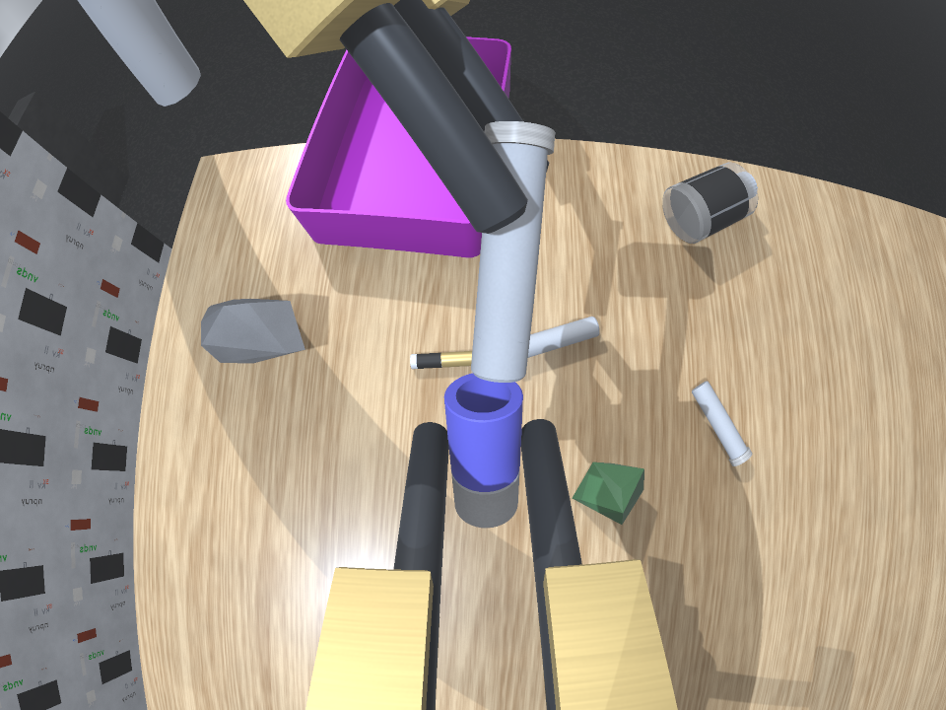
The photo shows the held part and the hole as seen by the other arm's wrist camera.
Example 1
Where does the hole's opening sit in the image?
(483, 394)
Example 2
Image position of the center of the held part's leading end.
(498, 374)
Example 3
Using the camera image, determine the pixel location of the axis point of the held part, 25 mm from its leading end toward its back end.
(506, 282)
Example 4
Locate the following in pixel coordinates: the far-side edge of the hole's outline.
(483, 377)
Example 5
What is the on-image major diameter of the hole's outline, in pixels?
55 px
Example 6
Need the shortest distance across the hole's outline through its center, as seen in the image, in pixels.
35 px
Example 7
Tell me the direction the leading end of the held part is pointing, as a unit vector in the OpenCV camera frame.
[-0.08, 0.96, 0.26]
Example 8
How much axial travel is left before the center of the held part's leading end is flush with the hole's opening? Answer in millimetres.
8 mm
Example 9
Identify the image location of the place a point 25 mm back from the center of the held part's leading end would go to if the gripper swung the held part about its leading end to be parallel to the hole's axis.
(497, 291)
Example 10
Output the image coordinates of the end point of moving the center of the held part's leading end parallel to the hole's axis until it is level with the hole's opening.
(498, 397)
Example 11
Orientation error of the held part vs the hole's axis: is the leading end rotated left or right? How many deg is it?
left, 6 degrees
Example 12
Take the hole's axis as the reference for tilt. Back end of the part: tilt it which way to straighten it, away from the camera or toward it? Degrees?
Toward the camera, 19°
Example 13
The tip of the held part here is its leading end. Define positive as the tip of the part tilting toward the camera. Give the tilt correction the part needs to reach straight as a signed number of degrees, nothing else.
-19
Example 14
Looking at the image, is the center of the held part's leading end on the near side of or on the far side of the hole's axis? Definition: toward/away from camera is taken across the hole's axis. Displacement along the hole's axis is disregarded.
near side
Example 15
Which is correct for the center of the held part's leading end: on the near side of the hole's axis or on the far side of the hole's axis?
near side
